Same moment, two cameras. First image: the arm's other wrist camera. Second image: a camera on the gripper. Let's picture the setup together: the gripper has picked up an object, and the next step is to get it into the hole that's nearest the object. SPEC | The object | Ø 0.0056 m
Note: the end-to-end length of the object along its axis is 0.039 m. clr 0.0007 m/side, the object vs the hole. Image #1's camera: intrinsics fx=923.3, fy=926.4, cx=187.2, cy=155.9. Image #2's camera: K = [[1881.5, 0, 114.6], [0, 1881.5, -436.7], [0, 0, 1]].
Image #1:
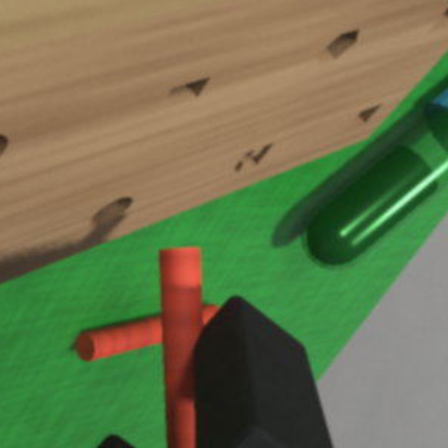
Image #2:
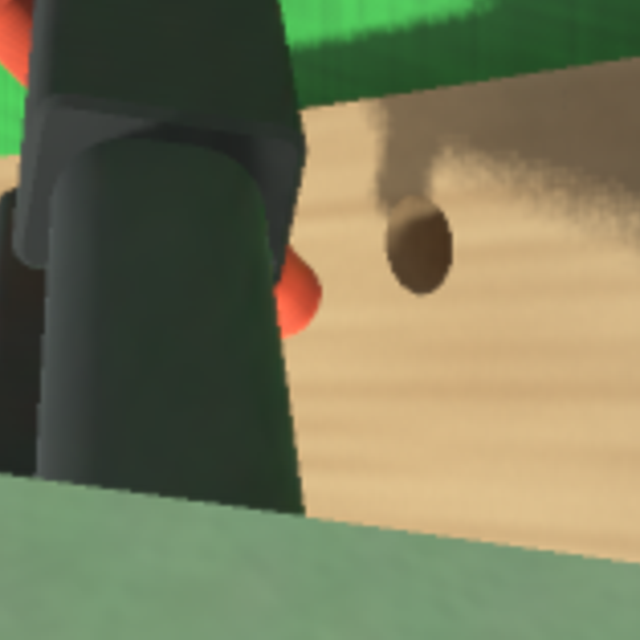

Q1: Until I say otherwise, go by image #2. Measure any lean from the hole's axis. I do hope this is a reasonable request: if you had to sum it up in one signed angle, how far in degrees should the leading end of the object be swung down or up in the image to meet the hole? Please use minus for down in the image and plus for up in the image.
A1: +28°
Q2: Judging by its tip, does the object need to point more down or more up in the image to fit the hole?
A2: up
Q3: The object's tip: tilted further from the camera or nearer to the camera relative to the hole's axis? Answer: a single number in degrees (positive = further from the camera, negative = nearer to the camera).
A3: +18
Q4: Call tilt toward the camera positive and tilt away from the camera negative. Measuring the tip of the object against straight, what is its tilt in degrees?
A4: -18°
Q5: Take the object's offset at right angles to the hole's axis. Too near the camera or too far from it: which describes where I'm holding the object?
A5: Too far from it.
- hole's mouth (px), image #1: [111, 212]
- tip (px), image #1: [179, 248]
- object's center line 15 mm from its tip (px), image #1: [183, 361]
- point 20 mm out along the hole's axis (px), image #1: [187, 334]
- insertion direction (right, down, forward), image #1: [-0.53, -0.79, 0.32]
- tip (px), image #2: [286, 300]
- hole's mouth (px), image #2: [418, 244]
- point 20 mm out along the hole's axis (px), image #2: [208, 244]
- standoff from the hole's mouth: 9.8 mm
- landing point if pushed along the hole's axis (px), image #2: [385, 298]
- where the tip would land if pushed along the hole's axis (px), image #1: [142, 190]
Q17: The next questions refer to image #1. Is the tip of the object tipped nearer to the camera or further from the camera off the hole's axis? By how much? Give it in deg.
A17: nearer, 15 degrees
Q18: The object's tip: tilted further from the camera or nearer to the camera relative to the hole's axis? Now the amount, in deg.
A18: nearer, 15 degrees
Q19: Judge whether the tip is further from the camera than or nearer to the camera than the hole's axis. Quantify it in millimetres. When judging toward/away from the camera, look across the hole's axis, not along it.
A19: nearer, 0.8 mm
